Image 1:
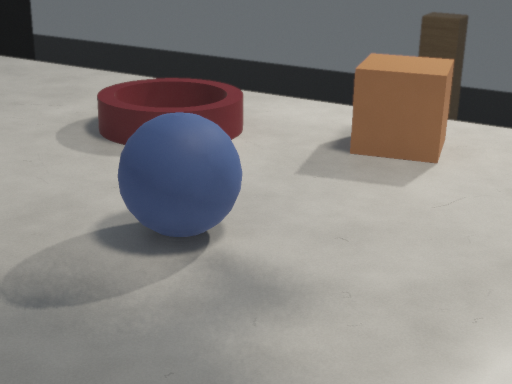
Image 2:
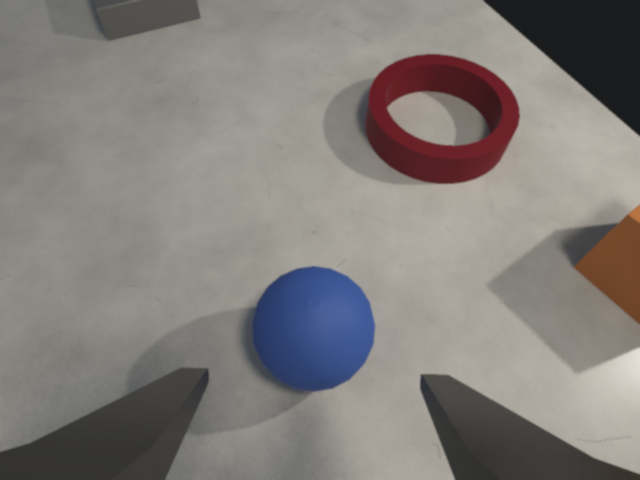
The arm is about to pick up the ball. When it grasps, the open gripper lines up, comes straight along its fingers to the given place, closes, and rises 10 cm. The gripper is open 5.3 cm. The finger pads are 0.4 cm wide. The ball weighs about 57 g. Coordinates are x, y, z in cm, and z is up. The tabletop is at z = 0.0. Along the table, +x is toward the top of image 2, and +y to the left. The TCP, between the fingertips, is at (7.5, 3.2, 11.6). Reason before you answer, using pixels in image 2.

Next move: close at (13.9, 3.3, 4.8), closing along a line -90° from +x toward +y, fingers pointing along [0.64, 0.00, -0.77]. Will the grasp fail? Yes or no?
Open fingertips: (252, 274) and (371, 274)
Their height above the table: 4.8 cm
Way in: clear.
The fingers overlap it by 1.1 cm from their tips.
They meet a corner or a slope.
That's too steep for friction to hold.
Answer: Yes
